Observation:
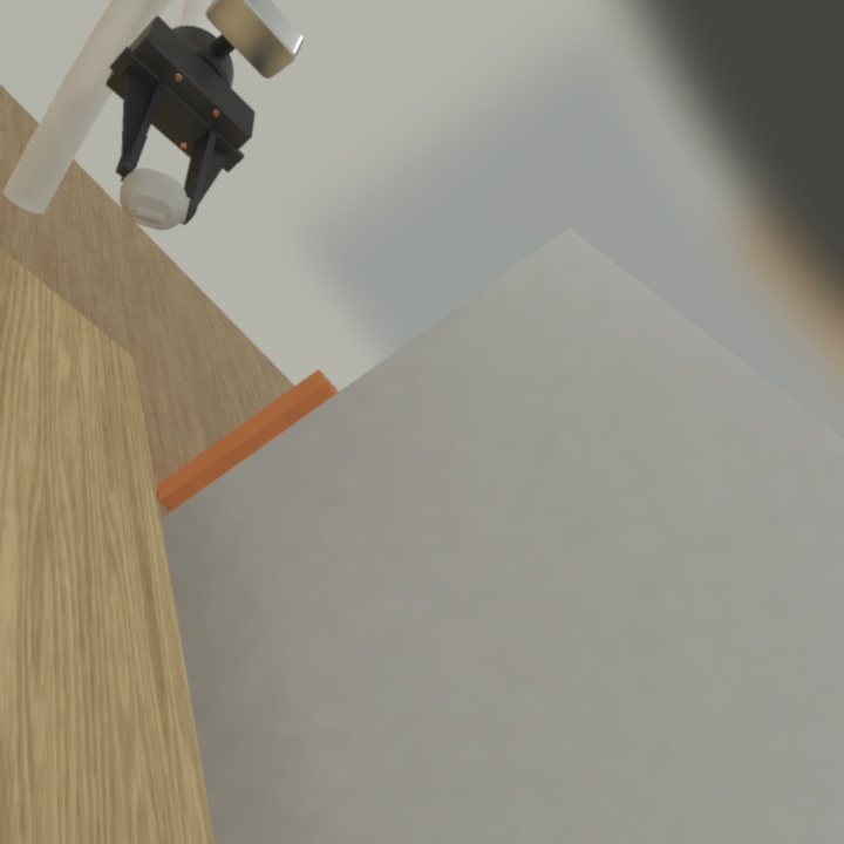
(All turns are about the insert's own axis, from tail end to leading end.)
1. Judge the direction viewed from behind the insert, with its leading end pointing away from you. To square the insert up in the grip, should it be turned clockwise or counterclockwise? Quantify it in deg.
Counterclockwise, 25°
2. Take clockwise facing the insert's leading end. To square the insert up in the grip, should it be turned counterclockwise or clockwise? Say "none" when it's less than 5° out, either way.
Clockwise
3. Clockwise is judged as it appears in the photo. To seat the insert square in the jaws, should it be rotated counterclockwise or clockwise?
Clockwise
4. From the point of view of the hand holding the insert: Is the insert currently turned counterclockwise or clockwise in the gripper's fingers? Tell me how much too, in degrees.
Clockwise, 25°
